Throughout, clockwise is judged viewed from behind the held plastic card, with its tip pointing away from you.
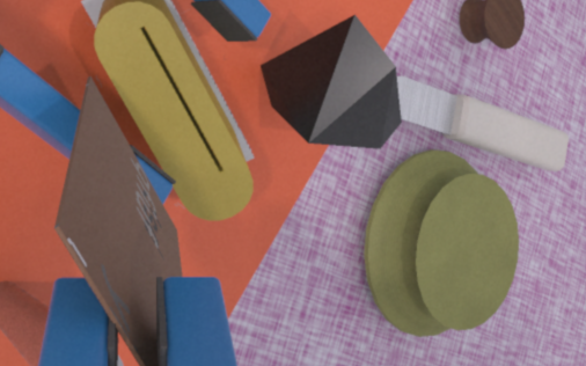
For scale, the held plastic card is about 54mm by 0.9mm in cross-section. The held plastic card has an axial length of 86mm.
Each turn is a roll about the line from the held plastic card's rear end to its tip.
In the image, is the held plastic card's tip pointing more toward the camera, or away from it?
away

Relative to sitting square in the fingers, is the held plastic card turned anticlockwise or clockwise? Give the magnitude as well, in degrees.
anticlockwise, 27.2°

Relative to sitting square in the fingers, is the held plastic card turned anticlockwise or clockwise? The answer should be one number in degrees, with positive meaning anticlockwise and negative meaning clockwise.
27.2
